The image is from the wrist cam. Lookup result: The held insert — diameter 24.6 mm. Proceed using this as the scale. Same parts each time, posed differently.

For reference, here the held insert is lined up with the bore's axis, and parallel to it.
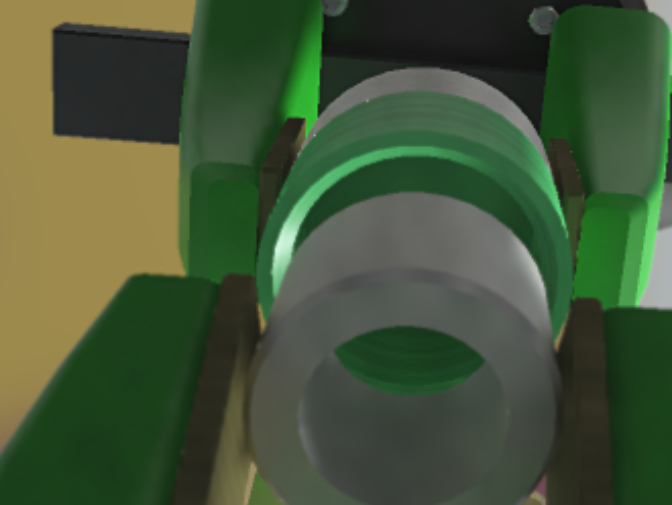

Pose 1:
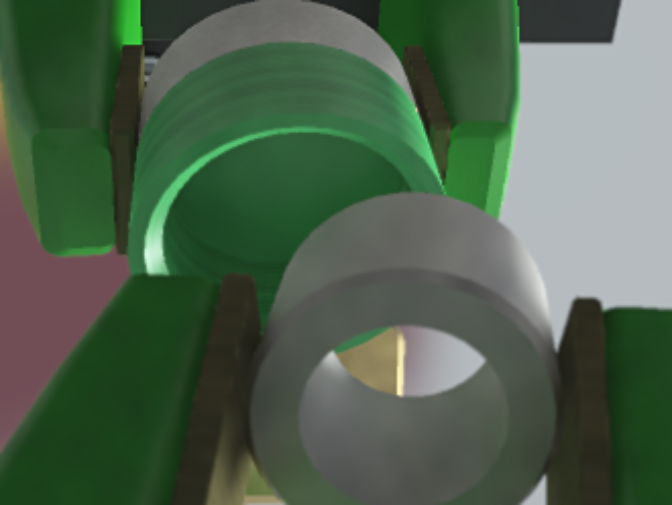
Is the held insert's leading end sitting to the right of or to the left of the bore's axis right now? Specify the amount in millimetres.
9.5 mm right

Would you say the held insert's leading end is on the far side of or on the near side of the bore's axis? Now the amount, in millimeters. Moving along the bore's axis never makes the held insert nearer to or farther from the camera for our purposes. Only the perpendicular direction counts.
1.2 mm to the far side
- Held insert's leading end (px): (413, 319)
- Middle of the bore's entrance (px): (295, 247)
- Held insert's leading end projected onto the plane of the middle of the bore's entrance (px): (392, 236)

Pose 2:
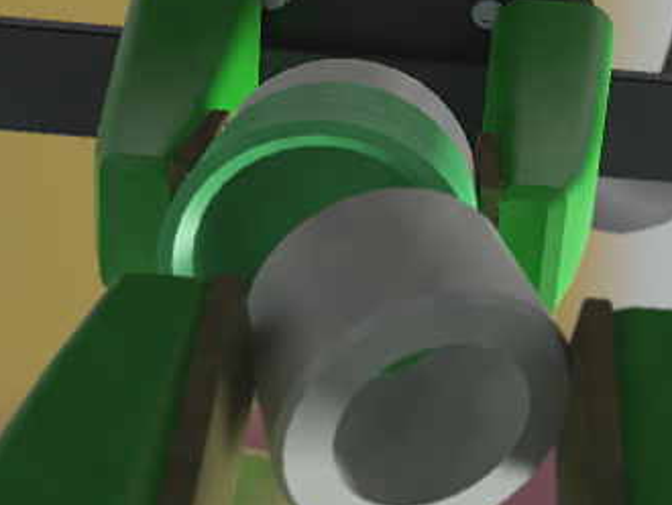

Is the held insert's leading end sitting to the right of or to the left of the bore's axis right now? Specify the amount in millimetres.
6.4 mm right
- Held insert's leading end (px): (382, 306)
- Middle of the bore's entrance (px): (319, 272)
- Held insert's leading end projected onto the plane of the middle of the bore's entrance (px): (388, 271)

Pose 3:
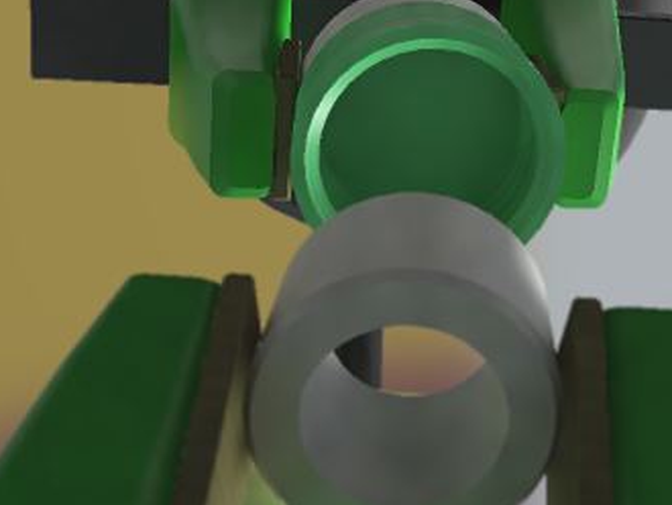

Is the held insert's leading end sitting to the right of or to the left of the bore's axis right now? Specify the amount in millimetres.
5.2 mm left

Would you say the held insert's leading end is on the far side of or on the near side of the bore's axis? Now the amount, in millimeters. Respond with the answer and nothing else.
5.8 mm to the far side
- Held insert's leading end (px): (413, 319)
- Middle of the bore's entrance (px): (431, 160)
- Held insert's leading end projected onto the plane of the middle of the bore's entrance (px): (396, 217)

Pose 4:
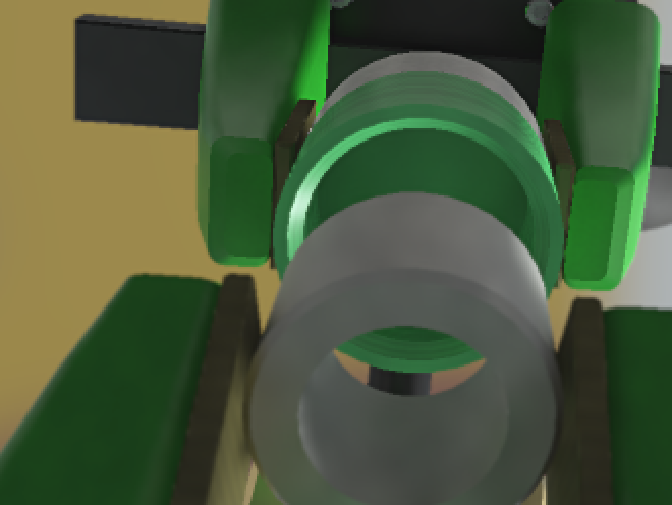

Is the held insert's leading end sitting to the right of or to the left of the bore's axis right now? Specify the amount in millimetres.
0.0 mm

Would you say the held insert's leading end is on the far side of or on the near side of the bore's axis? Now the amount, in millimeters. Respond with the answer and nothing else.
0.0 mm
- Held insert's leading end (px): (413, 319)
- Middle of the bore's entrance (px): (419, 243)
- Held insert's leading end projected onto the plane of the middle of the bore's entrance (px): (419, 243)

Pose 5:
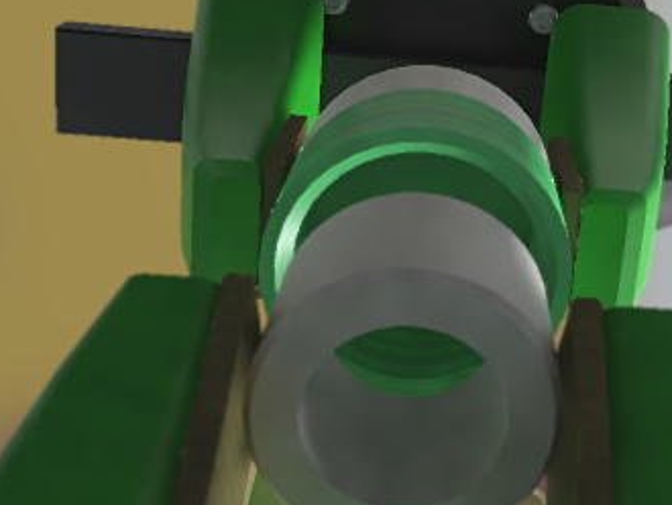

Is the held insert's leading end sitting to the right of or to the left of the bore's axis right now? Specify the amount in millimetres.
0.0 mm

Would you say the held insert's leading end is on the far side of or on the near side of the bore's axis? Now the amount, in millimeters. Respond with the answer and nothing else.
0.0 mm
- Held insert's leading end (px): (413, 319)
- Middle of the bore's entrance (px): (416, 275)
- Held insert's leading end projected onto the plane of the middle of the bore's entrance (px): (416, 275)
